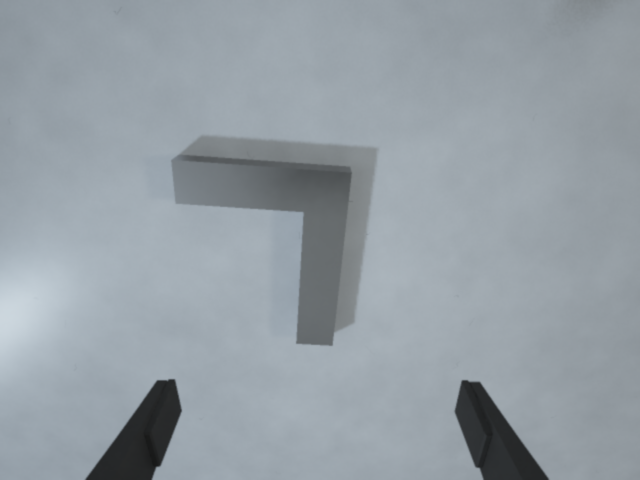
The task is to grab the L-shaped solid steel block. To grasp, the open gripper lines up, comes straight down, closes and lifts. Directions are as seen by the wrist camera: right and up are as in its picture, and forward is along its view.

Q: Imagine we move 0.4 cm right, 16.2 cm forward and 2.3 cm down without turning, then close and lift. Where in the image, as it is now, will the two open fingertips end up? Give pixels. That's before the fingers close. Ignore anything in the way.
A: [262, 339] and [386, 339]

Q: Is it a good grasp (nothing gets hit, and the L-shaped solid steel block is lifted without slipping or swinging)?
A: No
